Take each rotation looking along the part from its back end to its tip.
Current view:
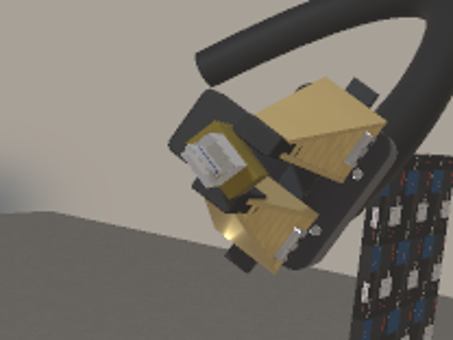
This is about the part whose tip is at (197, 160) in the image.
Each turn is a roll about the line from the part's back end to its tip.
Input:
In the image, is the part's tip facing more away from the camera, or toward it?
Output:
Toward

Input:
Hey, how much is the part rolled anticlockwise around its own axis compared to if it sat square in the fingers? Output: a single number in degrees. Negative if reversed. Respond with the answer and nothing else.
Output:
16.7
